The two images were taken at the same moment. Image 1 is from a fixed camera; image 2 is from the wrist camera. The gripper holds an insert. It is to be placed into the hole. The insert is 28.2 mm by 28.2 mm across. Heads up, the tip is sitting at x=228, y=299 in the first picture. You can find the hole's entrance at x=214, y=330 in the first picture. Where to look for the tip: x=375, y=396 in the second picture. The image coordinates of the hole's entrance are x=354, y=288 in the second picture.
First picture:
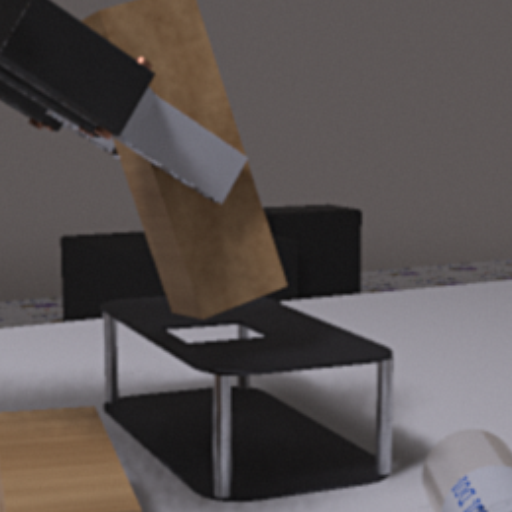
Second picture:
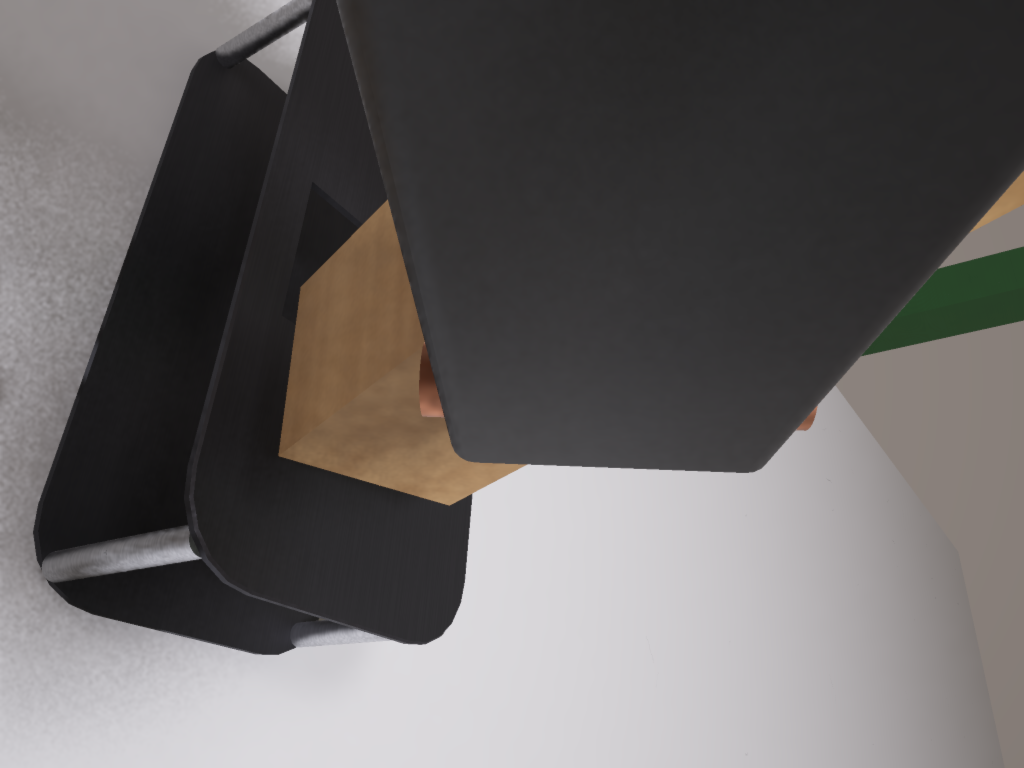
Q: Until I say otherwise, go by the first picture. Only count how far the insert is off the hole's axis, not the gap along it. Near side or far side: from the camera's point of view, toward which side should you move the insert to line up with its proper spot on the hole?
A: Far side

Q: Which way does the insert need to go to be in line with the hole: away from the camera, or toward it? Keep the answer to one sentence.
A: It needs to go away from the camera.

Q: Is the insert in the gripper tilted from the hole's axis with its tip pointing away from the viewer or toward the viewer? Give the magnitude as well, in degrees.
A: away, 1 degree

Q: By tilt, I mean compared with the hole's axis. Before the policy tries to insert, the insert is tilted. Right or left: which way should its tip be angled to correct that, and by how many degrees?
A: Left, 18 degrees

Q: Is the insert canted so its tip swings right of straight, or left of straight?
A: Right
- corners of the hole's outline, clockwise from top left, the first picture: x=160, y=326, x=239, y=320, x=271, y=335, x=187, y=342
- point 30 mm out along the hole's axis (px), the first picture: x=214, y=240
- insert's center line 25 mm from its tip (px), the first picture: x=203, y=221
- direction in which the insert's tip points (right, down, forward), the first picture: [0.29, 0.93, 0.22]
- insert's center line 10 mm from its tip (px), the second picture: x=413, y=369
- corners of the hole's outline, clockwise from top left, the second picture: x=312, y=181, x=412, y=266, x=395, y=389, x=281, y=315
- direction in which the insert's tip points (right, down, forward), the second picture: [-0.65, 0.41, 0.64]
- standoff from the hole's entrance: 15.7 mm
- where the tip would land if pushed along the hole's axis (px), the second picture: x=302, y=417
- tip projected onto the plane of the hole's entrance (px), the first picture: x=229, y=349
